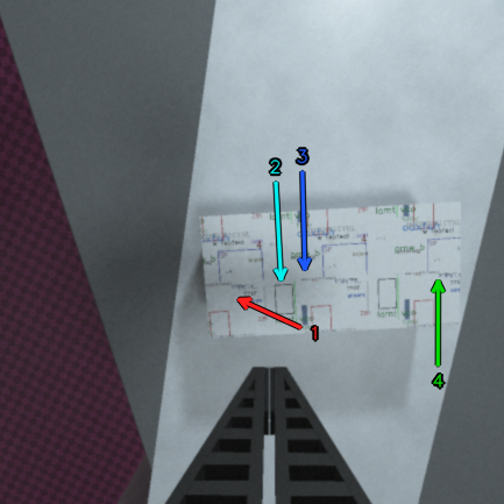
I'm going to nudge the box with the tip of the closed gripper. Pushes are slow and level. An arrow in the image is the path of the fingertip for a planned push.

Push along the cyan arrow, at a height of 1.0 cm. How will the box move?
It slides, and turns counterclockwise by about 30° (seen from above).
